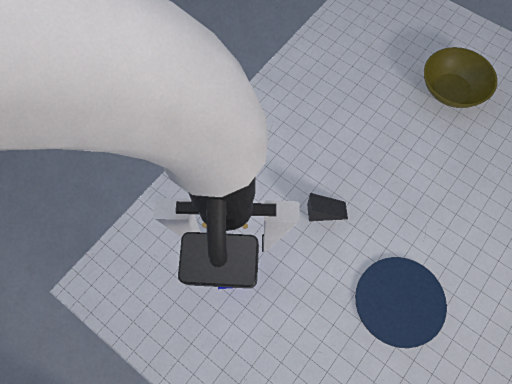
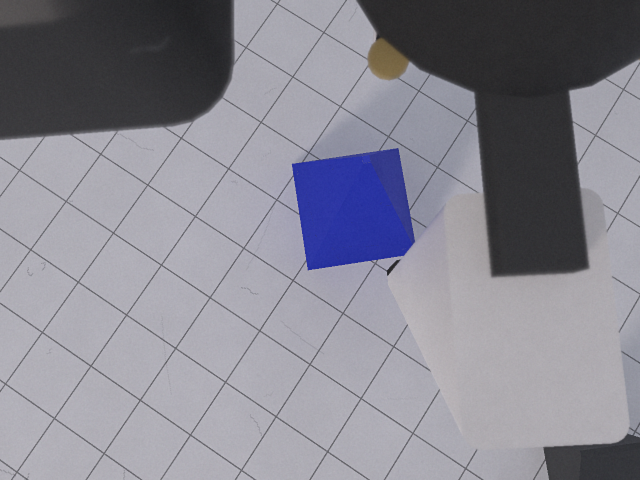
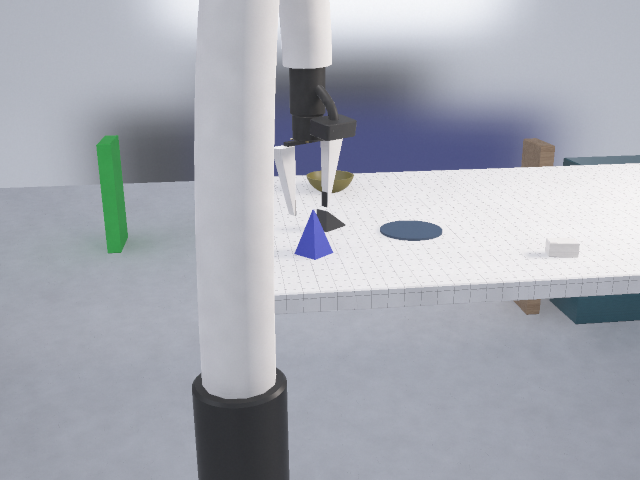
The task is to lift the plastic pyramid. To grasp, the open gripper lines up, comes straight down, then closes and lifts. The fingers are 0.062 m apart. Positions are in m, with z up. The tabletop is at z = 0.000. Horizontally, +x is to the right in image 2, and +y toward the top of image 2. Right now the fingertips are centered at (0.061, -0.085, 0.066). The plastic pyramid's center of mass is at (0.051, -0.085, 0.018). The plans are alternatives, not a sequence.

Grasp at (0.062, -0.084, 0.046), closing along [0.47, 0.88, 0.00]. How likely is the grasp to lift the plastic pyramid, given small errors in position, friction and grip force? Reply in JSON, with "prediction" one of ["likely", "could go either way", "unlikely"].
{"prediction": "unlikely"}

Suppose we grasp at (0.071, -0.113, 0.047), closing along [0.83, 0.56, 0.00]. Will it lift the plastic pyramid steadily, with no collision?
No.

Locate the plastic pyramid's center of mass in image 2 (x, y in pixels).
(356, 198)

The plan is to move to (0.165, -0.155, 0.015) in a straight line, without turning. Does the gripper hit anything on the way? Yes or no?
Yes

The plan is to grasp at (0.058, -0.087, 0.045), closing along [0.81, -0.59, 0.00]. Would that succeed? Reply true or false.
true

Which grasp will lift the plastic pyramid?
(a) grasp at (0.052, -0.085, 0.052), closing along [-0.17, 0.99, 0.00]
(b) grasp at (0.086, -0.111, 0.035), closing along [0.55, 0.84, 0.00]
(a)

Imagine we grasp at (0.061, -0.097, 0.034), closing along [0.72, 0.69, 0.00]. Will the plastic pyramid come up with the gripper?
No

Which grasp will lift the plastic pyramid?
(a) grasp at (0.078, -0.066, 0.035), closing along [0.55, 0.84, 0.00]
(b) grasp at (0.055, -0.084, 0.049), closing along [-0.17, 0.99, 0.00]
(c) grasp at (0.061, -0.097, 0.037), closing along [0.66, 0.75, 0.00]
(b)
